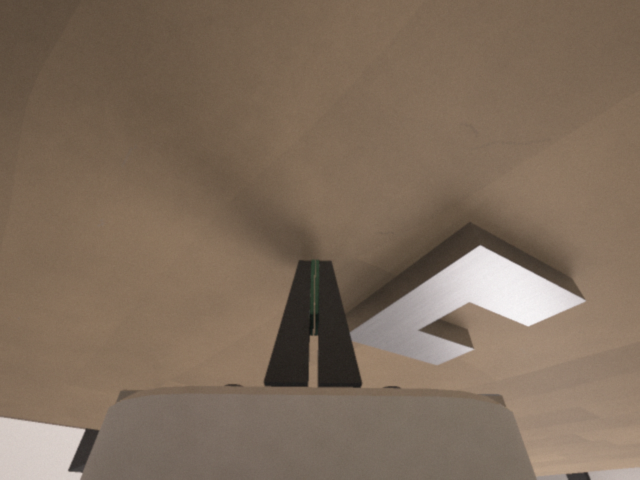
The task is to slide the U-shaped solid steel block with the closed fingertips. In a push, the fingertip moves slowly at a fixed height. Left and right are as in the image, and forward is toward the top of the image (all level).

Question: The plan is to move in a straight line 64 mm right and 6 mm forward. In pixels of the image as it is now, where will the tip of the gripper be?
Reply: (497, 263)

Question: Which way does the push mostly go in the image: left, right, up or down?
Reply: right

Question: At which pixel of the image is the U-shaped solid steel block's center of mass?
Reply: (444, 307)

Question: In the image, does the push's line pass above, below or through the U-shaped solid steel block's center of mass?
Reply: Above it

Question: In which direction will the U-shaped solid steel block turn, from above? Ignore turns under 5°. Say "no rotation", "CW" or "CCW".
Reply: CW
